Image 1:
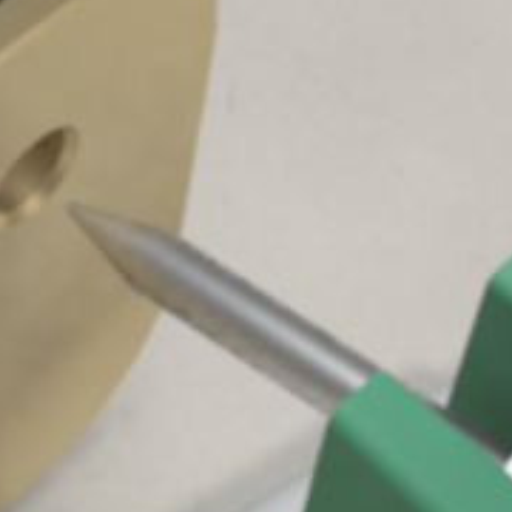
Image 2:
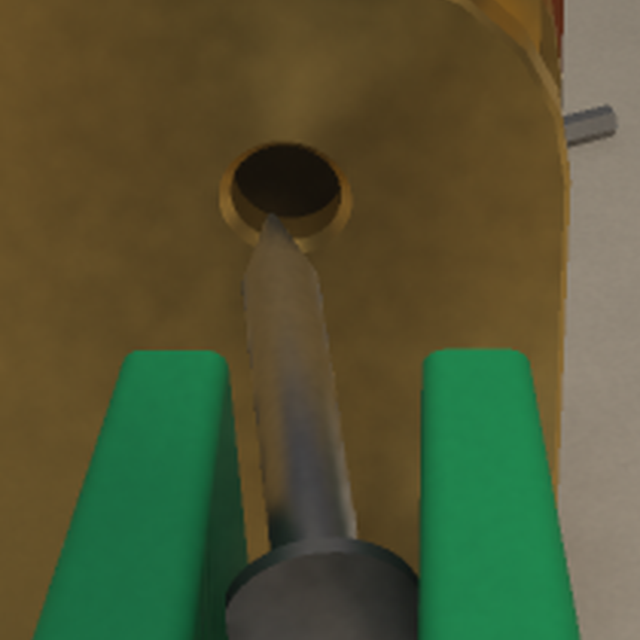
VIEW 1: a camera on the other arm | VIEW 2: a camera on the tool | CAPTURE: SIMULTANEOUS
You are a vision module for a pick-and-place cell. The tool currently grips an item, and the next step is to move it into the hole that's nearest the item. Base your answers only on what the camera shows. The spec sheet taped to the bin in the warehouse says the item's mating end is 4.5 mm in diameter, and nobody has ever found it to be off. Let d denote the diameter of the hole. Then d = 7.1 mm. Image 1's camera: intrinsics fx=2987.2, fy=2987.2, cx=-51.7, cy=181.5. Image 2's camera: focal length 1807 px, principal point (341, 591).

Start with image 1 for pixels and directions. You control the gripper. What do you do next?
Swing the item's rear end 7° toward the bottom of the picture and 5° to the near side, pivoting on its tip. Move the item 1.1 mm to the far side. Then push it straight in.
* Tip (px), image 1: (67, 205)
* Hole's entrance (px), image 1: (34, 177)
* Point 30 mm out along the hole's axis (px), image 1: (379, 468)
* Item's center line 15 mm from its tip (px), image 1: (258, 329)
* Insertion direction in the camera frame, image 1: [-0.70, -0.60, 0.40]
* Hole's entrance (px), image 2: (285, 199)
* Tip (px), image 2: (271, 218)
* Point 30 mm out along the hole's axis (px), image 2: (250, 529)
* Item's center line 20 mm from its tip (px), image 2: (299, 432)
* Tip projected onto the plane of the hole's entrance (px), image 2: (275, 186)
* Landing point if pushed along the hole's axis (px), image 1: (29, 173)

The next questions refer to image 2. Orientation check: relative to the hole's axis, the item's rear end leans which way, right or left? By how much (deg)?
Right, 8°

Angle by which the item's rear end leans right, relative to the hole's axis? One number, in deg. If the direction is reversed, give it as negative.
8
